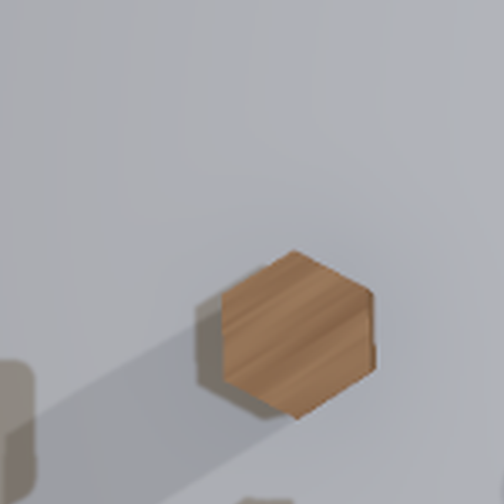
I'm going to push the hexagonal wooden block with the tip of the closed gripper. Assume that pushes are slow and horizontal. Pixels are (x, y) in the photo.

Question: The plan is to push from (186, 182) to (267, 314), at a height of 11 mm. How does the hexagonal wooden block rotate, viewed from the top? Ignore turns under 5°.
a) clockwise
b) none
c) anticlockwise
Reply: c
